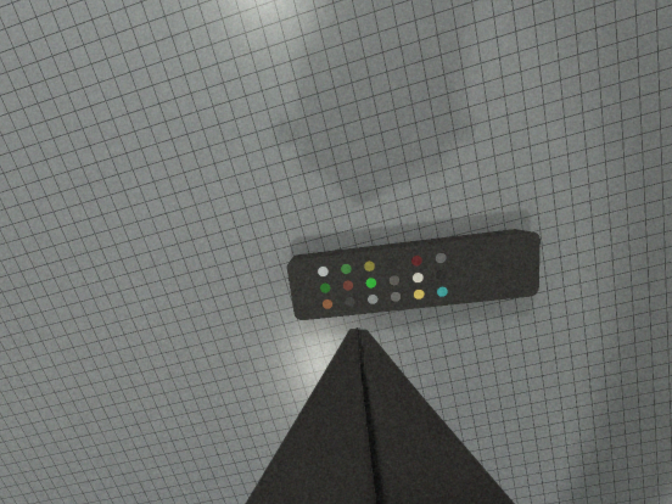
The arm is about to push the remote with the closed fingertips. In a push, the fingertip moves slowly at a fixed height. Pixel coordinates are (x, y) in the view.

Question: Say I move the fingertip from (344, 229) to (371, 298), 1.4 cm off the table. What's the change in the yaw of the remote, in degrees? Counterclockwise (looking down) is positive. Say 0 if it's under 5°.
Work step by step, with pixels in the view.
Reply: In the view, it goes mostly down.
The center of mass is at (408, 274).
The push's line passes left of the center of mass.
Pushing down, left of the center of mass, turns it counterclockwise.
Answer: 26
